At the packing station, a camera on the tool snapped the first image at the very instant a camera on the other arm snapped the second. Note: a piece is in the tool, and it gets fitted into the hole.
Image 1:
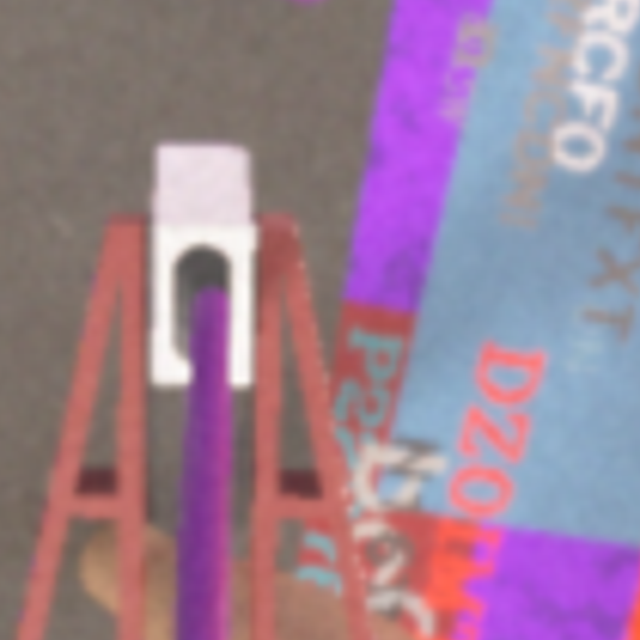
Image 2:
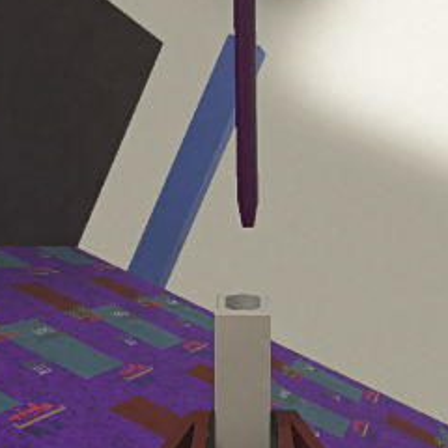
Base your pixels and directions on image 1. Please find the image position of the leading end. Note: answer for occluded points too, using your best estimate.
(212, 324)
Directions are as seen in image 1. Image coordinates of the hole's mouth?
(202, 305)
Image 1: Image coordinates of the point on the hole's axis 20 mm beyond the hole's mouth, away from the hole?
(202, 366)
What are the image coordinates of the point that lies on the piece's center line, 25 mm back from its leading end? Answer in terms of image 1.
(208, 431)
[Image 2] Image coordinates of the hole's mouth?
(242, 301)
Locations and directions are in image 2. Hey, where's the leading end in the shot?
(247, 224)
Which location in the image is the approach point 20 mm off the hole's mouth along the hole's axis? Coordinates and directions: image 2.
(242, 172)
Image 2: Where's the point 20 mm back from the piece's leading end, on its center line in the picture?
(245, 92)
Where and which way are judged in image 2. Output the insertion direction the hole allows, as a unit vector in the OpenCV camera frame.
[0.00, 0.99, 0.16]
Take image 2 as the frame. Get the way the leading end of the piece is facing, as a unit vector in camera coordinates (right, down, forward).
[0.02, 0.98, 0.22]
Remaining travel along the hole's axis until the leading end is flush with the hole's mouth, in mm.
11.9 mm
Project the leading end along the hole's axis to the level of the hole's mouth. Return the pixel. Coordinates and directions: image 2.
(247, 300)
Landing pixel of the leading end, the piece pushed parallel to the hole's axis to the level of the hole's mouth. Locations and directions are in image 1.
(211, 290)
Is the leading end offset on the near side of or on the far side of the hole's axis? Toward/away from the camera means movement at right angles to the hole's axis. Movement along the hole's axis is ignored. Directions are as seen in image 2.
far side
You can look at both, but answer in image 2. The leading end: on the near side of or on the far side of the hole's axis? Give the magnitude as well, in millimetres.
1.3 mm to the far side
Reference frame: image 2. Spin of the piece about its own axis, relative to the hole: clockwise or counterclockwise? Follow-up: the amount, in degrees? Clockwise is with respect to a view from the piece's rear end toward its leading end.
1° counterclockwise
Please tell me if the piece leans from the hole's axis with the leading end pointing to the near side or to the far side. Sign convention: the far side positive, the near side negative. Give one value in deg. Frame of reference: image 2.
4
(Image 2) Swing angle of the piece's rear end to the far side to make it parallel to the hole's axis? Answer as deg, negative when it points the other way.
4
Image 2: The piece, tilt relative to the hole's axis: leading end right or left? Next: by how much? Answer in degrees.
1° right
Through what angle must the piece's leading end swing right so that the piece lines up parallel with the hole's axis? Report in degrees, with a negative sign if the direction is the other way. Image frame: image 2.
-1
